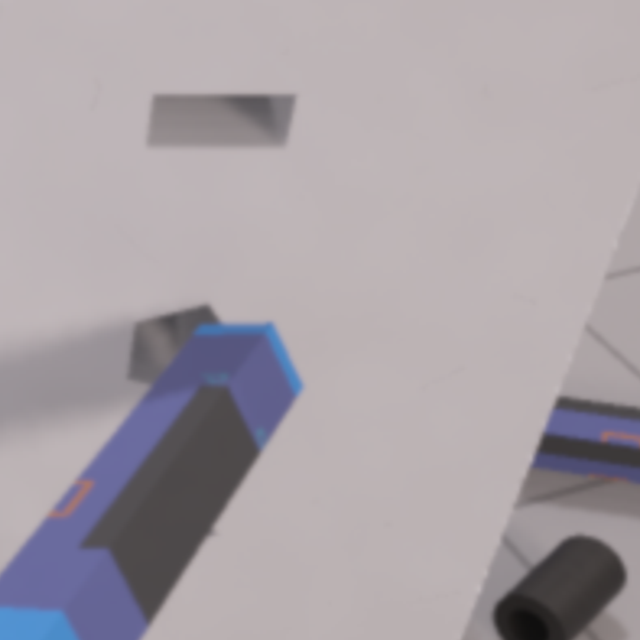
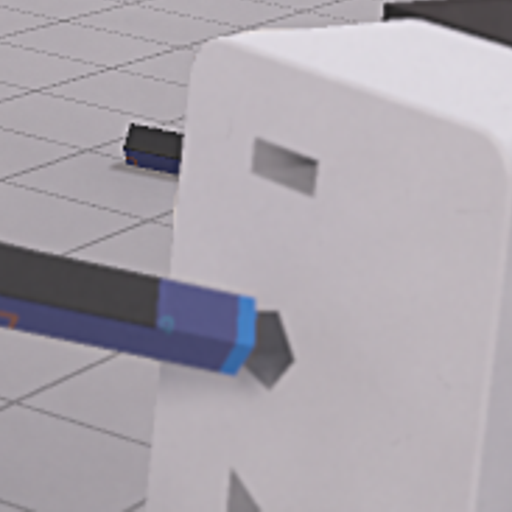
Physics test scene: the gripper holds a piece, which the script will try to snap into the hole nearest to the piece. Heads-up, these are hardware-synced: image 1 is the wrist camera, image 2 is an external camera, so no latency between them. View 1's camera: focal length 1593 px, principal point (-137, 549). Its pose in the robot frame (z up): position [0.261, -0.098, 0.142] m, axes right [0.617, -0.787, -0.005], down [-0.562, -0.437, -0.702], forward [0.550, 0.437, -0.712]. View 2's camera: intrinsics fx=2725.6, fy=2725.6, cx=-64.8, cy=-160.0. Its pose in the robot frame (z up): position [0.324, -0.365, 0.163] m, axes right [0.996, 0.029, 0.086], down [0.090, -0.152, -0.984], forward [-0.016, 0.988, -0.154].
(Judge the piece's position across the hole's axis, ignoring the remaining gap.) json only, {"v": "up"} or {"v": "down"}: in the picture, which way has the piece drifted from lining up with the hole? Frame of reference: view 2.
{"v": "up"}
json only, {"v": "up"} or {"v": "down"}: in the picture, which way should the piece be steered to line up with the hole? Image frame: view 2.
{"v": "down"}
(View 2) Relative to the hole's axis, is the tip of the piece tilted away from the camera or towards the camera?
Towards
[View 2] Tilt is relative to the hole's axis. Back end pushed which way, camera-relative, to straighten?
Toward the camera.
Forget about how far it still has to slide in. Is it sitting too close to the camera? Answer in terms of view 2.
Yes
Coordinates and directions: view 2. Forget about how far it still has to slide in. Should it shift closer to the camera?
No
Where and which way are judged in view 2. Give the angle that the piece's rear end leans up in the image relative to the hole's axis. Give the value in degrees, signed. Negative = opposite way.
21
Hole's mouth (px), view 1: (180, 350)
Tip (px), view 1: (243, 370)
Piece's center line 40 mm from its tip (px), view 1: (52, 633)
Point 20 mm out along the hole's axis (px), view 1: (216, 512)
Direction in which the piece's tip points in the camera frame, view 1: [0.47, -0.50, 0.73]
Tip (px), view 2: (242, 333)
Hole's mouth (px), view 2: (264, 346)
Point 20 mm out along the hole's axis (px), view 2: (137, 369)
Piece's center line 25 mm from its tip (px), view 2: (38, 289)
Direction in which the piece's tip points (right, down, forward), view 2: [0.96, 0.23, 0.17]
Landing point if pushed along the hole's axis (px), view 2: (288, 324)
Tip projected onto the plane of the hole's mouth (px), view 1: (228, 314)
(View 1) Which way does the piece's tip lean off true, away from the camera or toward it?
Away
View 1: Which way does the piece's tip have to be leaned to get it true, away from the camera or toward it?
Toward
